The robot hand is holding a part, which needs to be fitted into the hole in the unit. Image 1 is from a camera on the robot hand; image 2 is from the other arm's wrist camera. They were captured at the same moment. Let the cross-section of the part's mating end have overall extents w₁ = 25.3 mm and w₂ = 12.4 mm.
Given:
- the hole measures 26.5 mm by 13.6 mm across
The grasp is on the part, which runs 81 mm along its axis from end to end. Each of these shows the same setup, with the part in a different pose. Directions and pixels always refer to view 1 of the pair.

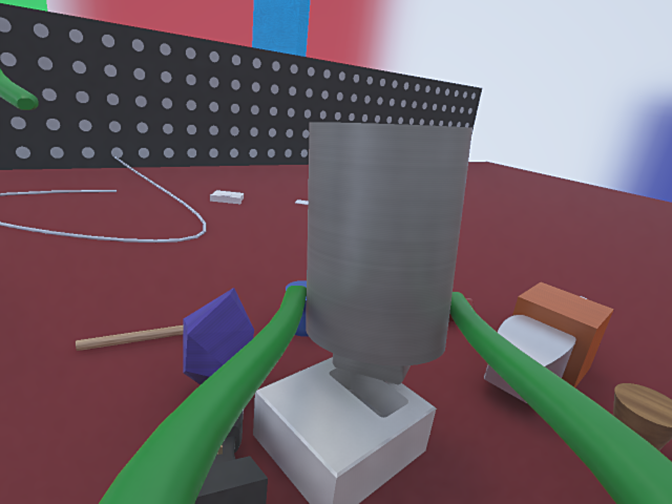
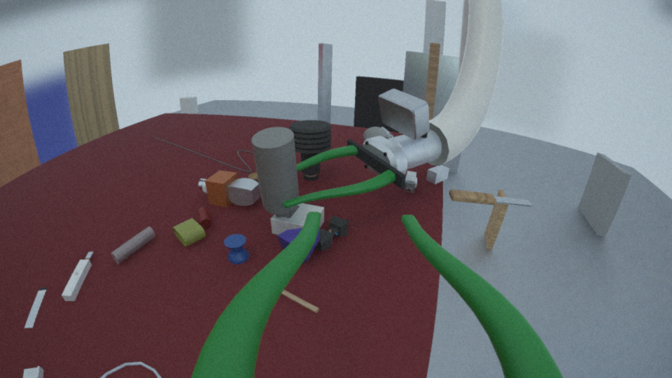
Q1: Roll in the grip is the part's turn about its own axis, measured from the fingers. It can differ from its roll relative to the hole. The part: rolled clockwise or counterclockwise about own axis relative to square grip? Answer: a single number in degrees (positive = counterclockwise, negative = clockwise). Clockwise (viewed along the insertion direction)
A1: -23
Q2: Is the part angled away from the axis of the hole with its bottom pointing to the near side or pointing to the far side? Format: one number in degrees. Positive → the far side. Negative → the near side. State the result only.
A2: -4
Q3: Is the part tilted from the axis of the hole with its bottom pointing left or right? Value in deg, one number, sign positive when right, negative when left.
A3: 5
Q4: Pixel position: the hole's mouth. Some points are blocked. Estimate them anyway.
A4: (367, 386)
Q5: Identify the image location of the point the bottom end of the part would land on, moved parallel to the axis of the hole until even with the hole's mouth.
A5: (370, 373)

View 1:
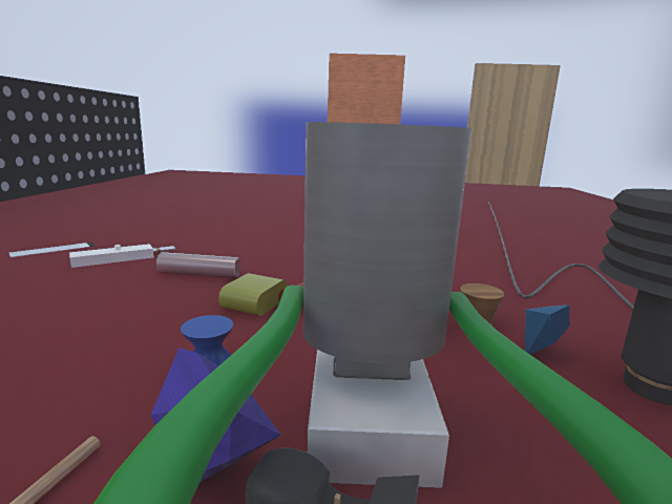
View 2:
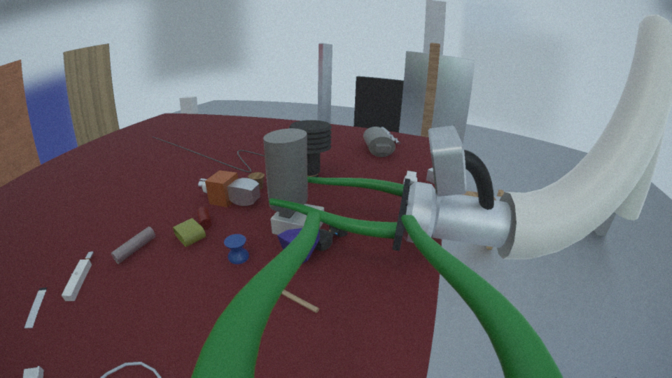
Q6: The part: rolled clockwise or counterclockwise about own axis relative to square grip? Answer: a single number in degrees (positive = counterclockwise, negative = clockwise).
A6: 0
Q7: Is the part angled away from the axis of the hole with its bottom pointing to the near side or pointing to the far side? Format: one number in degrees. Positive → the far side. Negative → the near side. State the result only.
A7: 0
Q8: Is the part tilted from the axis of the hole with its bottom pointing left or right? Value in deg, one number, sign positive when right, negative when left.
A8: 0
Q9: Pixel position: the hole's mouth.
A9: (371, 367)
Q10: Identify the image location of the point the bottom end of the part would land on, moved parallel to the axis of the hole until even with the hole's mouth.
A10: (371, 367)

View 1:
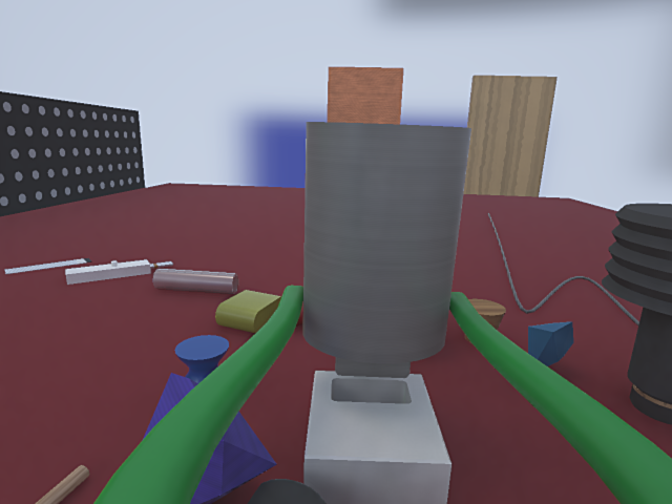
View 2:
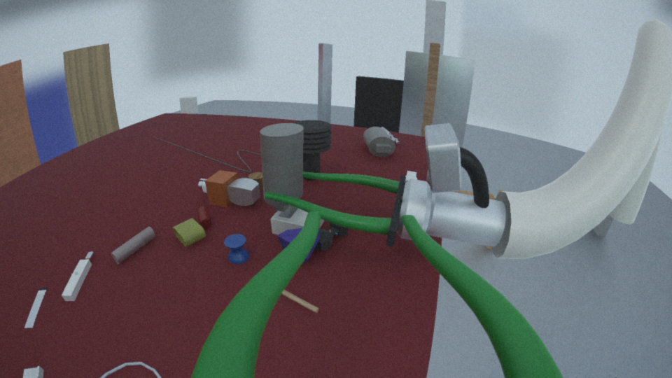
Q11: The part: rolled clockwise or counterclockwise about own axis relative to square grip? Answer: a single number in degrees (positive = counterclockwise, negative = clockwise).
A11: 0
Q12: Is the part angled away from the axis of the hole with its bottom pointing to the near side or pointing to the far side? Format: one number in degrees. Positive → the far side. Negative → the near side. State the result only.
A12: 1
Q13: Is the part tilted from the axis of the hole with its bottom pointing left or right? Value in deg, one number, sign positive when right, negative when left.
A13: -1
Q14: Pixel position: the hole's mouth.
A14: (370, 390)
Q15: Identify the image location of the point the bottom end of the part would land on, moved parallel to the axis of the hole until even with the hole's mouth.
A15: (370, 380)

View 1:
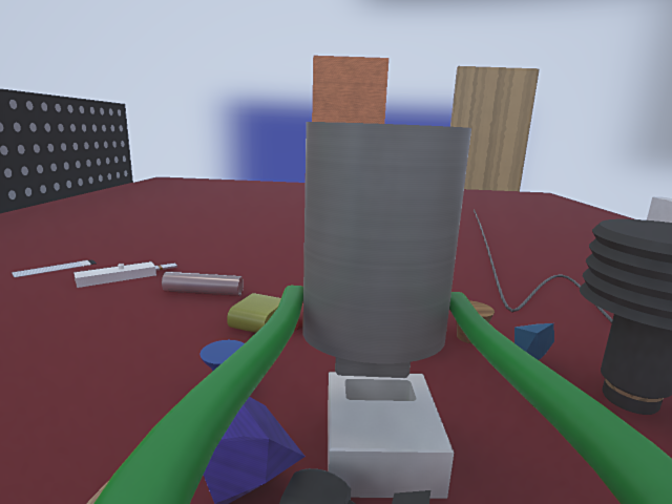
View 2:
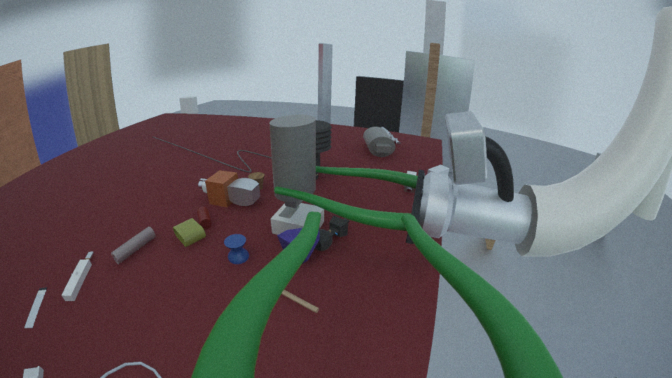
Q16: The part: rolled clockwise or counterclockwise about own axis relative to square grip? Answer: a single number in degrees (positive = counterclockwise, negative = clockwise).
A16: 0
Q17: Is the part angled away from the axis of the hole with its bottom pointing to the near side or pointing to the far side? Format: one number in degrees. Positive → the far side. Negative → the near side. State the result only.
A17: 0
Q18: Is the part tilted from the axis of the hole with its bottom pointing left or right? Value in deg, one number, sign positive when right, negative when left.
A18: 0
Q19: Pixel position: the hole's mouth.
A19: (379, 389)
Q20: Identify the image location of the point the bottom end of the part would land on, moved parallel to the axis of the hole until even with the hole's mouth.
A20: (368, 407)
